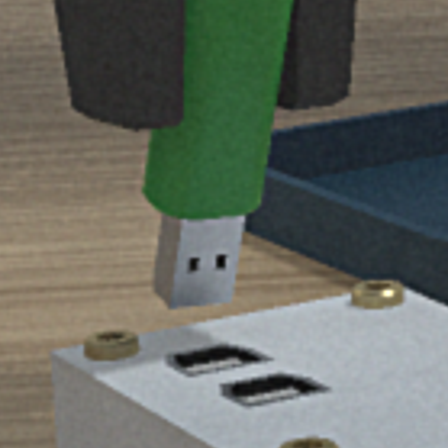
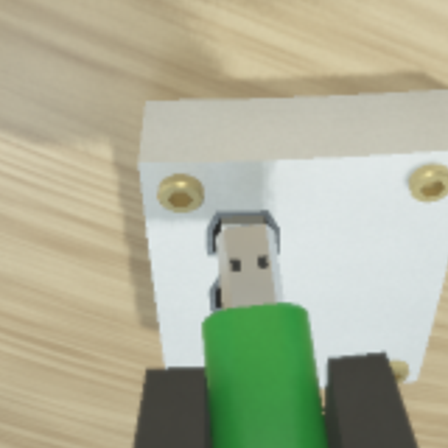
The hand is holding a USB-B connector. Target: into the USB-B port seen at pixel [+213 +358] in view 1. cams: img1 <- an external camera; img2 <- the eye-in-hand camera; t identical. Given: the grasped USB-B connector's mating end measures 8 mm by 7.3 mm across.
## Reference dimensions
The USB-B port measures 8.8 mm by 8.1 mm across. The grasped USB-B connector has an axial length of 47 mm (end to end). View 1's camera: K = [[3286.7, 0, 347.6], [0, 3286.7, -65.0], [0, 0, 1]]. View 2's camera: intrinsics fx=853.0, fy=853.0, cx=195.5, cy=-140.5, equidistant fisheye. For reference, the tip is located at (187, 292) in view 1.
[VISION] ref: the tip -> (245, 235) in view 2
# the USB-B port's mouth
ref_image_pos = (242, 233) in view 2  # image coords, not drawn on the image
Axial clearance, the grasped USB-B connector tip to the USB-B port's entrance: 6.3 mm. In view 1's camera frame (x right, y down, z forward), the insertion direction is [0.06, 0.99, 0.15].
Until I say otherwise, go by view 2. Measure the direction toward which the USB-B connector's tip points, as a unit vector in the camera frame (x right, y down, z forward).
[-0.07, -0.65, 0.76]

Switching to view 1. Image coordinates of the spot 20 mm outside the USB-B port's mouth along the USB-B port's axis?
(201, 188)

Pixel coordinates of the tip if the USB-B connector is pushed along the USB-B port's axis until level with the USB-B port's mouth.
(190, 345)

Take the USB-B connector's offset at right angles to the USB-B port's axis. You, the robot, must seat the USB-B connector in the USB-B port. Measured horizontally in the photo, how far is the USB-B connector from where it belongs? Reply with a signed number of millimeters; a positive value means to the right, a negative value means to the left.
-2 mm

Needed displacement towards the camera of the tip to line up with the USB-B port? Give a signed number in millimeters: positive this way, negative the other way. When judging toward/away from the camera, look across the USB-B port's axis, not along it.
7

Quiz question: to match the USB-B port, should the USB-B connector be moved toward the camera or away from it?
Toward it

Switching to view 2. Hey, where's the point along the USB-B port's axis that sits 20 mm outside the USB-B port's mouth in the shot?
(244, 345)

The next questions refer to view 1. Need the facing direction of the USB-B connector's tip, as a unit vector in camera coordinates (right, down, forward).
[-0.15, 0.92, 0.35]

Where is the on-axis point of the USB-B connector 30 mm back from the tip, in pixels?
(222, 57)

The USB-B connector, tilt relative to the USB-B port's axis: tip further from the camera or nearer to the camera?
Further

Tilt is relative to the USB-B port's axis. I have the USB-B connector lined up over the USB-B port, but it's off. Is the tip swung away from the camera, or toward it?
Away from the camera.

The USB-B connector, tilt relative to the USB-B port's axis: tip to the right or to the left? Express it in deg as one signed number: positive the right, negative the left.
-11

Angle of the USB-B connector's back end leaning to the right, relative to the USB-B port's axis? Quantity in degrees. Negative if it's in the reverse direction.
11

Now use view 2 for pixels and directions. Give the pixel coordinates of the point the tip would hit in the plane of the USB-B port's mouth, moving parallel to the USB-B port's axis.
(244, 202)

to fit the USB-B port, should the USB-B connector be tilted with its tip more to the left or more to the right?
right

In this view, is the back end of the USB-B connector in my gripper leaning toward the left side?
No
